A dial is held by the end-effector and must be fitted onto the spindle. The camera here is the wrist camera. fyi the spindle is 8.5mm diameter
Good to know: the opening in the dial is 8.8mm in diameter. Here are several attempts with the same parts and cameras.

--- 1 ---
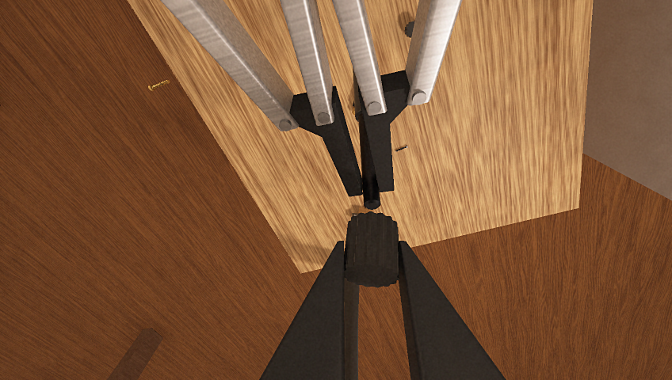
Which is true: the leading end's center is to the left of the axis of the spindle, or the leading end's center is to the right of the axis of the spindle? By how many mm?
left, 1 mm

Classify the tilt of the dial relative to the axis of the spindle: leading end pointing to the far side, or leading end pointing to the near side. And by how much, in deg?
far side, 6.0°
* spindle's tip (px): (372, 206)
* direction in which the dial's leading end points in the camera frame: [0.12, -0.75, 0.64]
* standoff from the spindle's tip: 12 mm

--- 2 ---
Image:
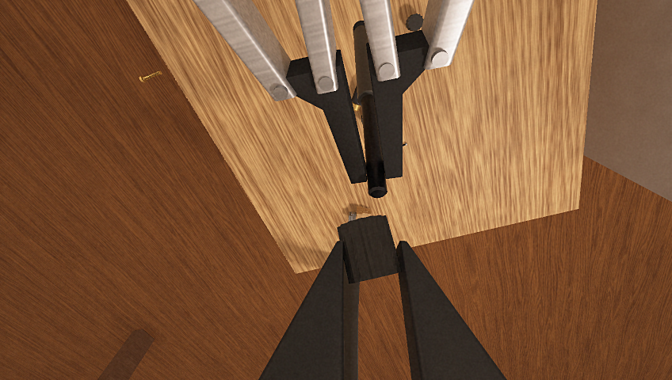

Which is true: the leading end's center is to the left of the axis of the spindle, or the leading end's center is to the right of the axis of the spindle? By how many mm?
left, 8 mm

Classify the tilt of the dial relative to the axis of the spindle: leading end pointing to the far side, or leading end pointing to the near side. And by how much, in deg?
near side, 17.8°
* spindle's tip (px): (377, 194)
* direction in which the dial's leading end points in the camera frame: [-0.21, -0.92, 0.32]
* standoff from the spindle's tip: 10 mm

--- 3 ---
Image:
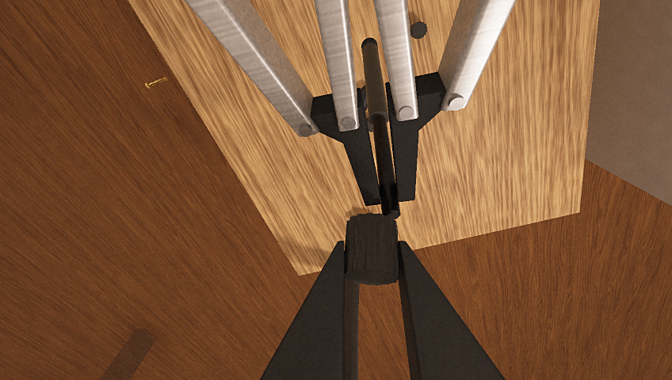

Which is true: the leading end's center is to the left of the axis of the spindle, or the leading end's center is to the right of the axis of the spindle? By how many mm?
left, 9 mm

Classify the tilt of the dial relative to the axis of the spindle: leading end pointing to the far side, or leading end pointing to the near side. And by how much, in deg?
near side, 0.7°
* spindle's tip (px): (391, 216)
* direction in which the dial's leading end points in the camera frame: [0.08, -0.83, 0.56]
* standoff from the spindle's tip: 4 mm

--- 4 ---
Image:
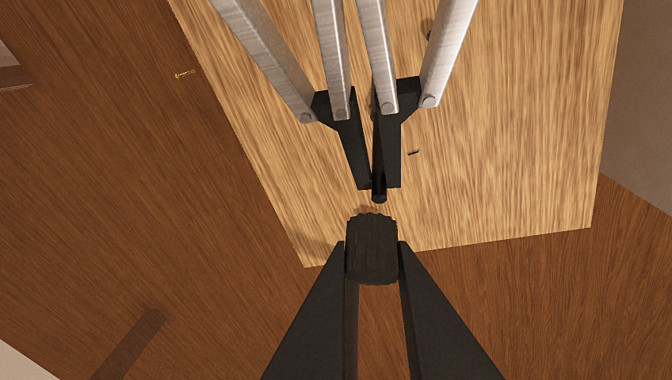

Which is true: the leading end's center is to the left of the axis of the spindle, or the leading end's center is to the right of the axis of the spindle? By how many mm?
left, 3 mm

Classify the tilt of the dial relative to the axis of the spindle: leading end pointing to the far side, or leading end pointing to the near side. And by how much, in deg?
0.0°
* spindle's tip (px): (379, 200)
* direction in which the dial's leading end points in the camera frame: [0.09, -0.81, 0.58]
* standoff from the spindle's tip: 20 mm

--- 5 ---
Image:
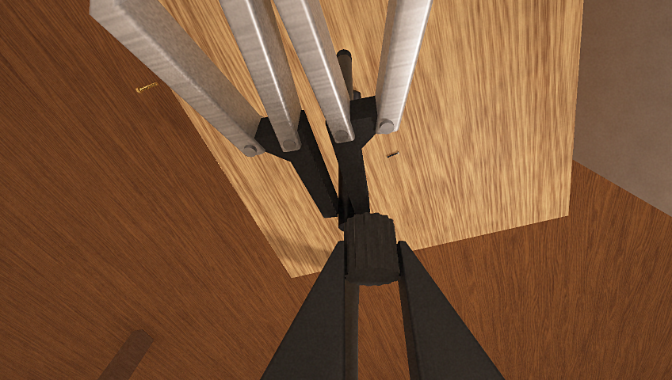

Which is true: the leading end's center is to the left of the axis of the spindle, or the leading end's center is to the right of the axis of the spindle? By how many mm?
right, 10 mm

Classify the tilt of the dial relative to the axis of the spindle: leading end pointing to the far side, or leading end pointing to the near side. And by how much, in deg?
far side, 1.3°
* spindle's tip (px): (347, 229)
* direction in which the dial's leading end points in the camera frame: [0.01, -0.80, 0.60]
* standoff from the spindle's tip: 1 mm

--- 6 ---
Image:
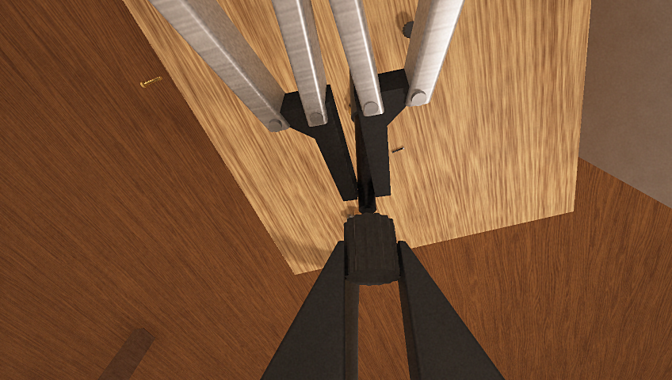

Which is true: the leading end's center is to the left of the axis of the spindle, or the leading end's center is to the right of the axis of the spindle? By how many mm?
0 mm

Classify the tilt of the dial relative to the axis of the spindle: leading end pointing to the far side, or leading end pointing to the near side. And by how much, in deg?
0.0°
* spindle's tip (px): (367, 211)
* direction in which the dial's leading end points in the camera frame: [0.00, -0.81, 0.58]
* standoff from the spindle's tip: 7 mm

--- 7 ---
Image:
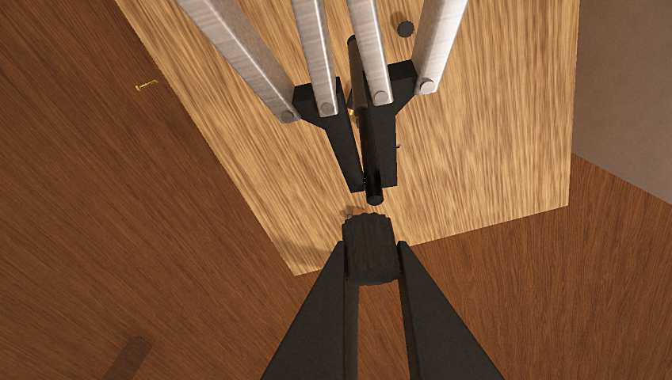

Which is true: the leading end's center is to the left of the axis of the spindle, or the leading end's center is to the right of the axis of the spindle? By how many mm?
left, 5 mm

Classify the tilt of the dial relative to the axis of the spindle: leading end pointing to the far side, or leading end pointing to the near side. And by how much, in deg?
far side, 0.2°
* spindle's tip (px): (375, 202)
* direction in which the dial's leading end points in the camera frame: [-0.06, -0.80, 0.59]
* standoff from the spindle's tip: 12 mm

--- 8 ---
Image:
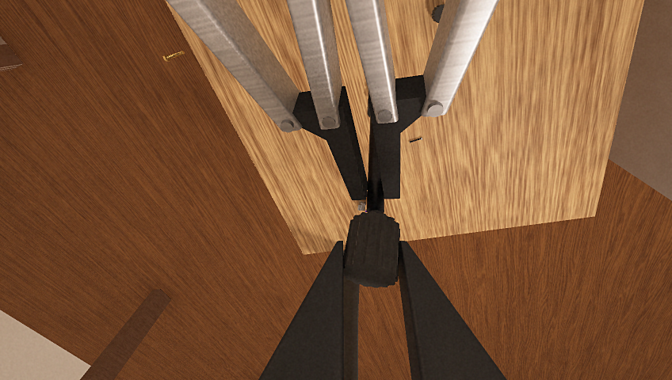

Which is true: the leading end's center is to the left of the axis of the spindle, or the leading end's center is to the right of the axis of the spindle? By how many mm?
0 mm

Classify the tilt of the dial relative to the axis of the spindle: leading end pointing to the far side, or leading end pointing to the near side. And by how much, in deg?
far side, 9.5°
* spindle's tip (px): (375, 213)
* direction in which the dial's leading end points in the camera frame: [0.19, -0.75, 0.64]
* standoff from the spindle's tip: 7 mm
